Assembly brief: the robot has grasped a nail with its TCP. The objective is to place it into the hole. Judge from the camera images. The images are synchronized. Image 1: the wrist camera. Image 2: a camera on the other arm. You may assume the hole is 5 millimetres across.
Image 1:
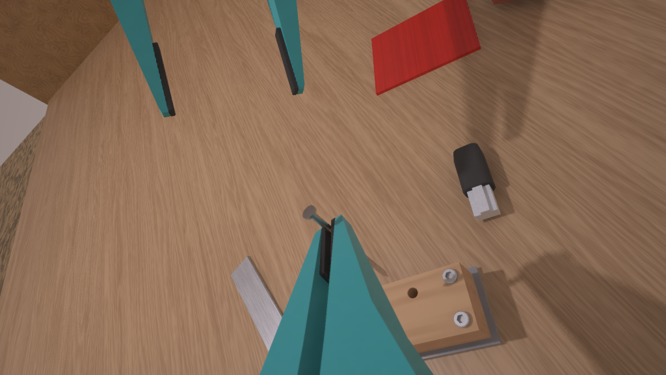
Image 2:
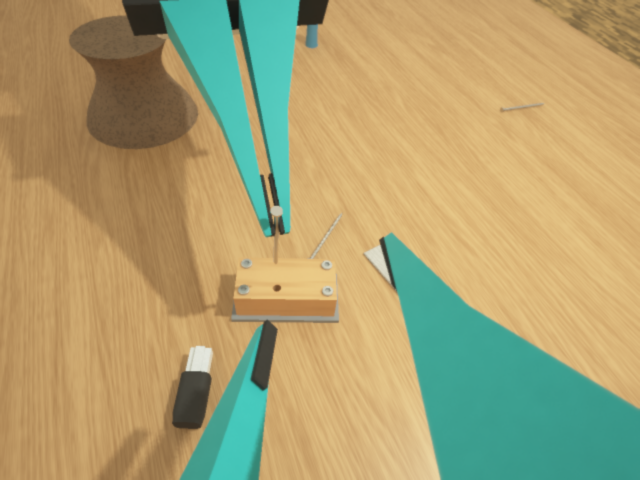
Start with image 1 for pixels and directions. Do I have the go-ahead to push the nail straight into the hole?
No. Tilt the nail's rear end 6° toward the bottom of the picture and 8° nearer to the camera, pivoting on its tip. Then slide it straight in.
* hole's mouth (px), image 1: x=412, y=292
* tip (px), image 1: x=387, y=276
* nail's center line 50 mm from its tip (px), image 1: x=315, y=217
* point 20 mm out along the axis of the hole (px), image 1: x=393, y=282
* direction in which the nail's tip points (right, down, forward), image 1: [0.59, 0.55, 0.59]
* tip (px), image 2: x=275, y=264
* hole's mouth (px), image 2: x=276, y=288
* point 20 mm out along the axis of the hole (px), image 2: x=276, y=268
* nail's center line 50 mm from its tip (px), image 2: x=276, y=215
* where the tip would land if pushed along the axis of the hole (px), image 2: x=276, y=289
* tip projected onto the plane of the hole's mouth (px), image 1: x=412, y=290
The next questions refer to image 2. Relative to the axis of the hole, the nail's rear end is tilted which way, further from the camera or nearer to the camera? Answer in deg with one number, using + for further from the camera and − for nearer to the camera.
-10
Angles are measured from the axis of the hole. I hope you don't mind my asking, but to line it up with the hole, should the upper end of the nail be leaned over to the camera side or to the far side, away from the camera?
Far side
